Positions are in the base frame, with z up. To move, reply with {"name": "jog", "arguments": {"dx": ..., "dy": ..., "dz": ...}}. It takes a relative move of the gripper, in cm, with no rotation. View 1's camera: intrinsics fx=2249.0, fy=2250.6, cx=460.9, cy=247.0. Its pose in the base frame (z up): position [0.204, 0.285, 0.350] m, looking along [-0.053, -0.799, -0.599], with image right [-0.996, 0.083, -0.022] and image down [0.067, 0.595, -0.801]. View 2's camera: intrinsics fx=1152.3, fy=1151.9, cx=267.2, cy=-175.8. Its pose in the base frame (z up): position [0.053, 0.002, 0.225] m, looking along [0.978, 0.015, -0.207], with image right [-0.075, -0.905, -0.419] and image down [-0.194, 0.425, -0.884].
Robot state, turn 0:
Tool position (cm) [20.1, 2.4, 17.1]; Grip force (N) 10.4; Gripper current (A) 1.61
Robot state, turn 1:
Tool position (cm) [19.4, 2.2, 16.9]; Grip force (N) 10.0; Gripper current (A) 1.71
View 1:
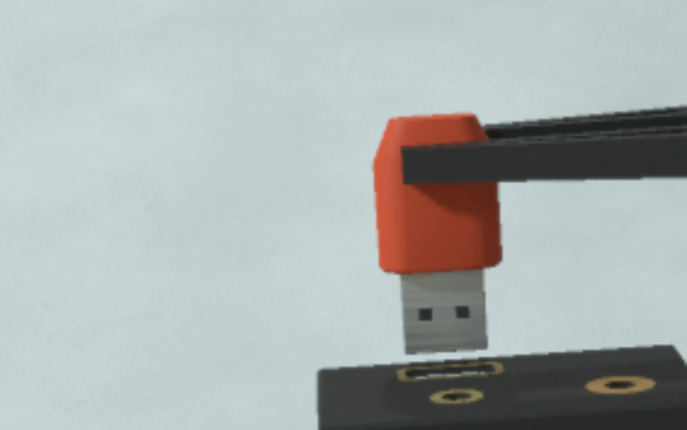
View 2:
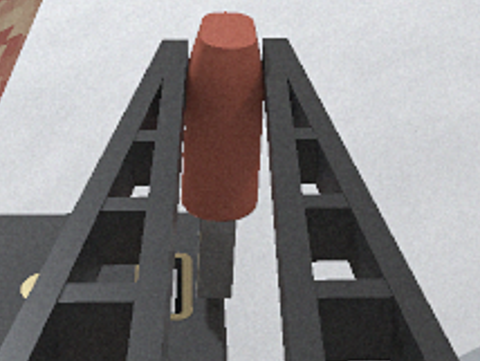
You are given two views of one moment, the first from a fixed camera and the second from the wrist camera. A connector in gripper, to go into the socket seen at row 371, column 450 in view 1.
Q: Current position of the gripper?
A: [19.4, 2.2, 16.9]

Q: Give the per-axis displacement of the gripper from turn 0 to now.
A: [-0.7, -0.2, -0.2]
